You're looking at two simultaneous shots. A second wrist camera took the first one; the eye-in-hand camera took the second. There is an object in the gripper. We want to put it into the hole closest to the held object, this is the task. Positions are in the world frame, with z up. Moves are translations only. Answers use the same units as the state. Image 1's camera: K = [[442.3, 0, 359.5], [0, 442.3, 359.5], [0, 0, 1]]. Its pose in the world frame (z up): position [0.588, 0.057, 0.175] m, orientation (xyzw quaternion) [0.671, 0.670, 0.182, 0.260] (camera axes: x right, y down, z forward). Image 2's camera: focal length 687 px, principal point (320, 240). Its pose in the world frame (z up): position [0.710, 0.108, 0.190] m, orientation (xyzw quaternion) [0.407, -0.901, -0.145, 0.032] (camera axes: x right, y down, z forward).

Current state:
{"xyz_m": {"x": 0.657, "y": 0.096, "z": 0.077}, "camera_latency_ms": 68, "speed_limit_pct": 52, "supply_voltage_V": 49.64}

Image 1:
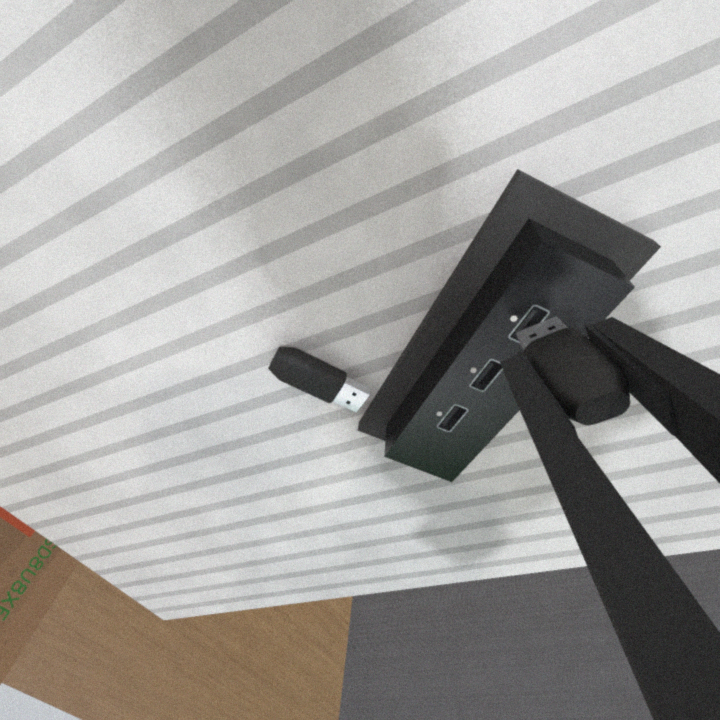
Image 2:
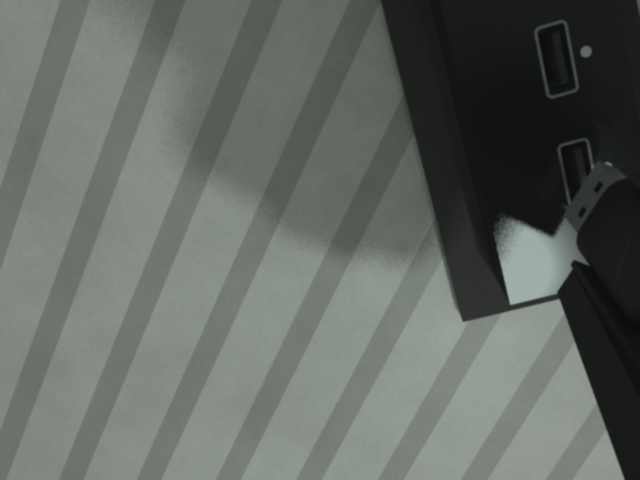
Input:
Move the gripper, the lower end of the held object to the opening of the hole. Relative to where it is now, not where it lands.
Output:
{"x": 0.002, "y": -0.001, "z": -0.006}
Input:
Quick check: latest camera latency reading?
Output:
68 ms
